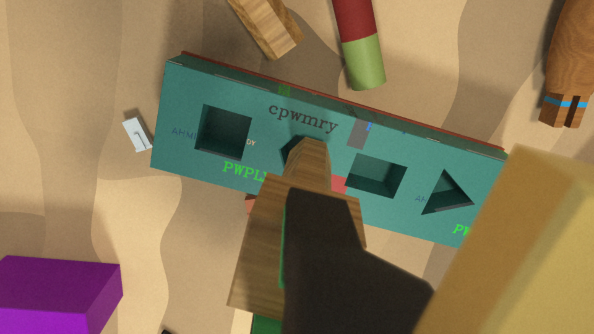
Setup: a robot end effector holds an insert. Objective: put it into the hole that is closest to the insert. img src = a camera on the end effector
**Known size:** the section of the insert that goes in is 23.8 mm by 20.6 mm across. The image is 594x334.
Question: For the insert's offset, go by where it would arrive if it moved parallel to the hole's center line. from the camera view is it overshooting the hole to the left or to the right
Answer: to the right
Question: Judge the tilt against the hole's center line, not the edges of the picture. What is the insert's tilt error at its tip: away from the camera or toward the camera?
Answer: The tip is off by 2° away from the camera.
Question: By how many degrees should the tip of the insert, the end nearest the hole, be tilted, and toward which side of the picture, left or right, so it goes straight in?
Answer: 5° to the left
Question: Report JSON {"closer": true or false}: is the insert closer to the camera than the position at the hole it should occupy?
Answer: {"closer": true}
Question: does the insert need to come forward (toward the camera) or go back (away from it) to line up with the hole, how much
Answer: back, 2.1 mm
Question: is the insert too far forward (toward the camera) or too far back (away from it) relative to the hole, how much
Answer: too far forward, 2.1 mm
